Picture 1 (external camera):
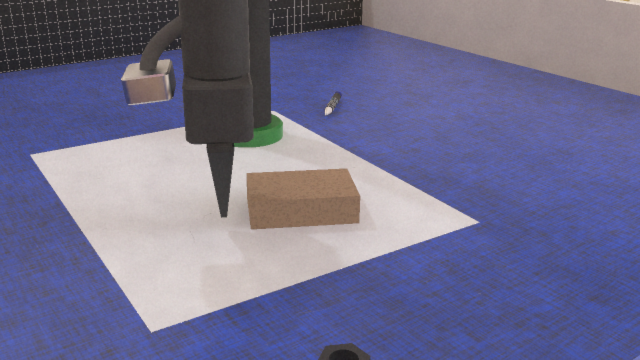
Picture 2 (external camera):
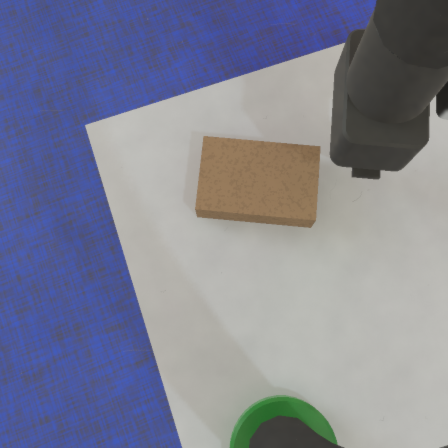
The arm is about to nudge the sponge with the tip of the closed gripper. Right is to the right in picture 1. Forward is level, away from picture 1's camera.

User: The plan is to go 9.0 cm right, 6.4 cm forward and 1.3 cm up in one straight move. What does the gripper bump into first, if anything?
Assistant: The sponge
